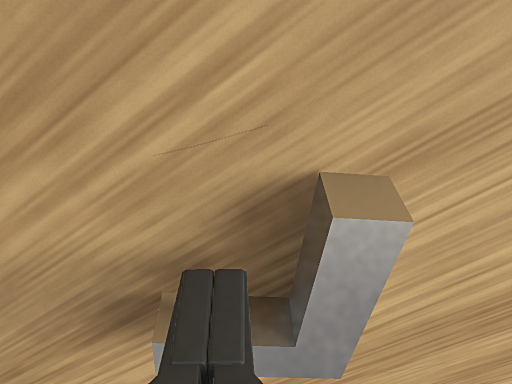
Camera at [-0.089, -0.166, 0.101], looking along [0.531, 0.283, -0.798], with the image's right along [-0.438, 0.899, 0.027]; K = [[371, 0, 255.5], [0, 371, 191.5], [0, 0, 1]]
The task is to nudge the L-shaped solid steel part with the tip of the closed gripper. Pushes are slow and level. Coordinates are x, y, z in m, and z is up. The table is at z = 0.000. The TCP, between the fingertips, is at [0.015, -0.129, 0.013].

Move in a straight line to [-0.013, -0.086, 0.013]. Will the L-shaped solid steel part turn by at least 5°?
Yes
